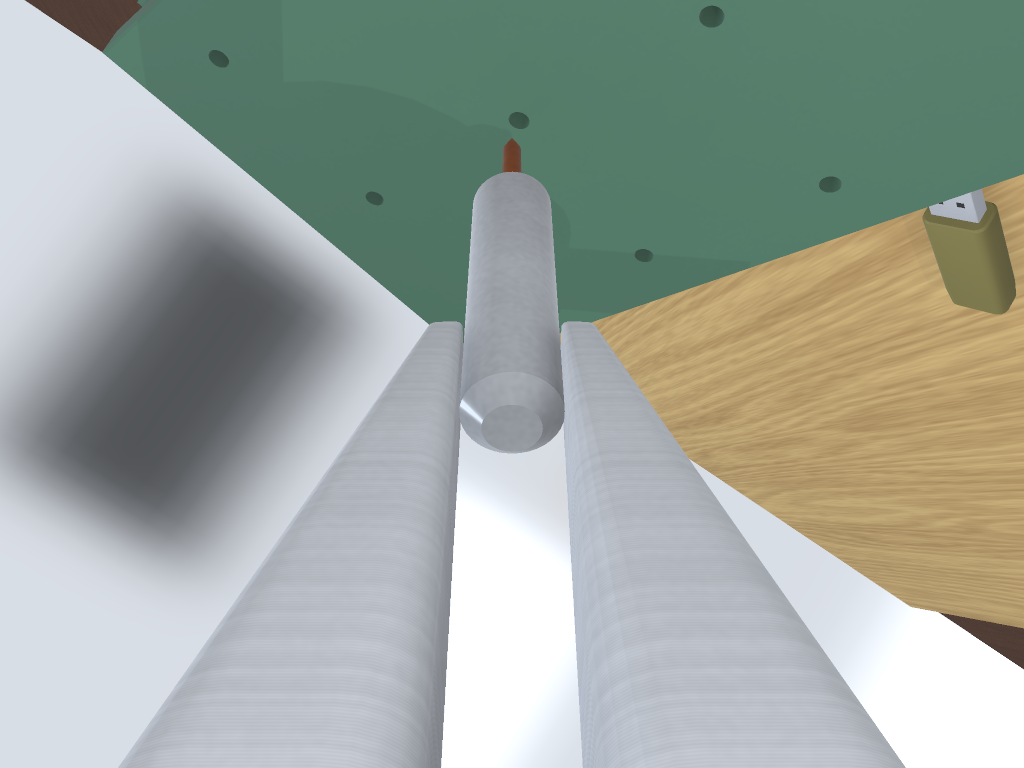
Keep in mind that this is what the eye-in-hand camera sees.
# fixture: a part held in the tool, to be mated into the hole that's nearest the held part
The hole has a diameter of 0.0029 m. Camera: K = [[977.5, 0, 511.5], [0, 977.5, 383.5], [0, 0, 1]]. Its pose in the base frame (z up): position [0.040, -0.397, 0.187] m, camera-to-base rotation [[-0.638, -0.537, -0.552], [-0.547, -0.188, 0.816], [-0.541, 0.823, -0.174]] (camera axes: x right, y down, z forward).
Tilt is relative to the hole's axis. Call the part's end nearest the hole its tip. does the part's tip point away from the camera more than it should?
yes

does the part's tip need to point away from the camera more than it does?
no

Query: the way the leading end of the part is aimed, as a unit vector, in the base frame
[-0.11, 0.76, -0.64]

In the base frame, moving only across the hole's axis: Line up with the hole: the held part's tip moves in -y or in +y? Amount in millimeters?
0 mm

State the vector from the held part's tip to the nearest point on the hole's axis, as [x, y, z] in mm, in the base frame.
[0.1, -0.4, -0.2]

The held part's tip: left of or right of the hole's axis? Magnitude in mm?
0 mm

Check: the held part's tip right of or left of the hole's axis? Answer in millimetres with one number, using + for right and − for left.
0

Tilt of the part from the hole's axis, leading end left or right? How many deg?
left, 7.1°

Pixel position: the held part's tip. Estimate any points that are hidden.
[512, 139]

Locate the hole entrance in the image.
[519, 120]

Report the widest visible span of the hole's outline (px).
21 px

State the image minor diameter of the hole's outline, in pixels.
16 px

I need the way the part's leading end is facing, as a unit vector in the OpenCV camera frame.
[0.00, -0.61, 0.79]

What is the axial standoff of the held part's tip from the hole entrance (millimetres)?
3 mm

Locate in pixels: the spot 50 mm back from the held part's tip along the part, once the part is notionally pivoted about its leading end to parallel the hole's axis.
[414, 452]

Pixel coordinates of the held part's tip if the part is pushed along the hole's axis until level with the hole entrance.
[517, 122]
